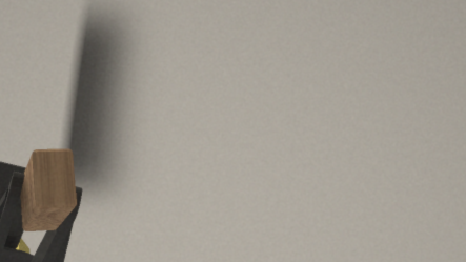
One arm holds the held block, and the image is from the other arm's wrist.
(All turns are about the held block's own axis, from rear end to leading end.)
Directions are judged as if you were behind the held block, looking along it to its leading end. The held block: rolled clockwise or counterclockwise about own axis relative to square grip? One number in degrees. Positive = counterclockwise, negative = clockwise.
-17

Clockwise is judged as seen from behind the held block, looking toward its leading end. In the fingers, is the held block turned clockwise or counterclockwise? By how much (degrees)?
Clockwise, 17°

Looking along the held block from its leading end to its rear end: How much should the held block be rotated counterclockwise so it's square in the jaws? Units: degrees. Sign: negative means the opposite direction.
-17
